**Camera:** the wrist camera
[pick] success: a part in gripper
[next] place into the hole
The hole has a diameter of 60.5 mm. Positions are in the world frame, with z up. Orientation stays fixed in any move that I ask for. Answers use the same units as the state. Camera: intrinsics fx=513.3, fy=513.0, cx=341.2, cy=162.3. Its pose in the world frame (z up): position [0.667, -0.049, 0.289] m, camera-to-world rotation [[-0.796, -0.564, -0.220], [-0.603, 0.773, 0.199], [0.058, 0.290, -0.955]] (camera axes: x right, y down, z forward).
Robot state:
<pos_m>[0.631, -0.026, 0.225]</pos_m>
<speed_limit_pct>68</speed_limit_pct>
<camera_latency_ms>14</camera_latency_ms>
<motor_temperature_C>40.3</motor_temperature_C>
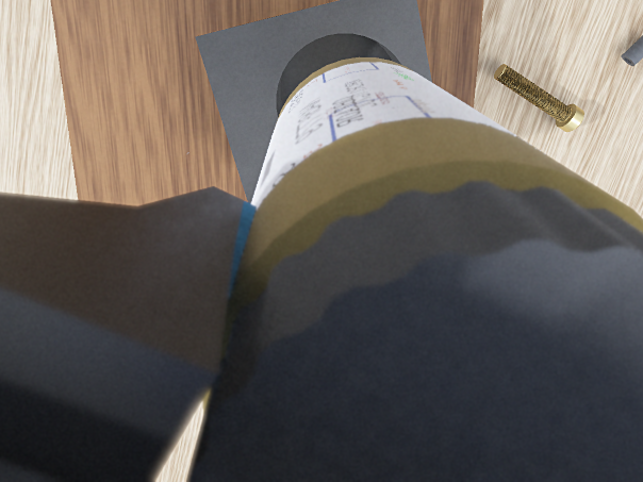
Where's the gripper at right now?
[0.631, -0.026, 0.225]
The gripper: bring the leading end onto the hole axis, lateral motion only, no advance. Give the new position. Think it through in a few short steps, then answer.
Now at [0.631, -0.026, 0.225]
Move by [0.000, 0.001, 0.000]
x: 0.631 + 0.000 = 0.631
y: -0.026 + 0.001 = -0.025
z: 0.225 + 0.000 = 0.225
Final answer: [0.631, -0.025, 0.225]
